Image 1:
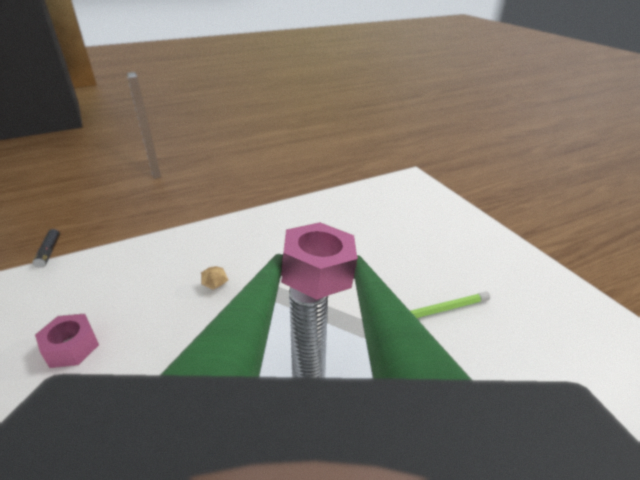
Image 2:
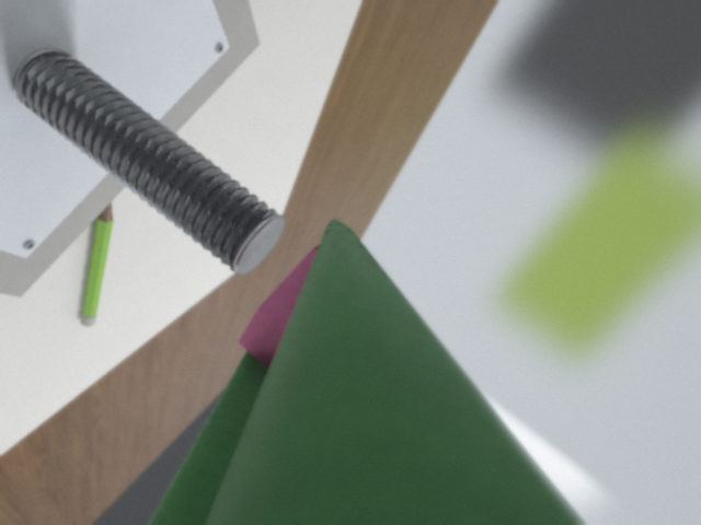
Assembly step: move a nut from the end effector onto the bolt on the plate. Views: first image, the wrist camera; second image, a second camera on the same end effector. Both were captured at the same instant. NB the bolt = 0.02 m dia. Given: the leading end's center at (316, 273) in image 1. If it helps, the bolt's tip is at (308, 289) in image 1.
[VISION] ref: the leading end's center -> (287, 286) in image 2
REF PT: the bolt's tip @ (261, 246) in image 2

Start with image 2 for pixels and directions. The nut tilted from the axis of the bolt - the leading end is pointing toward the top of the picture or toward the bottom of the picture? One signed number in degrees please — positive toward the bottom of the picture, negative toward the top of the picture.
-3
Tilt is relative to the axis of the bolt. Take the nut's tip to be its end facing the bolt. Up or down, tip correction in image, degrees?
Down 3°
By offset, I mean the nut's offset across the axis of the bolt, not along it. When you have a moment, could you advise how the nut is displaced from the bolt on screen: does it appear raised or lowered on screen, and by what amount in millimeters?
Lowered, 4.0 mm
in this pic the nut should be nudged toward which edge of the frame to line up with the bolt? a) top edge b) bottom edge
a
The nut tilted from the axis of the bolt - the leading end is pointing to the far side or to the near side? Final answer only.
near side
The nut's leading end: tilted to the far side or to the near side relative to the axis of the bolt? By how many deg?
5° to the near side
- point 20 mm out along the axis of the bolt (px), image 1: (308, 257)
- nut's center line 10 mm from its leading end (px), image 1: (318, 256)
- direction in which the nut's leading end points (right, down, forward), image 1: [-0.10, 0.83, 0.54]
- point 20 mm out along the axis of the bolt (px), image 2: (321, 292)
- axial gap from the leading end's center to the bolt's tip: 12.0 mm
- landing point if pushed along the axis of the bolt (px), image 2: (252, 258)
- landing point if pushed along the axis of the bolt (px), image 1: (316, 291)
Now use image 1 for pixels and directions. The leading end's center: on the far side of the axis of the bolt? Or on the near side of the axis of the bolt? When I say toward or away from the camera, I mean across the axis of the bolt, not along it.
near side
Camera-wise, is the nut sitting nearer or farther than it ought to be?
nearer
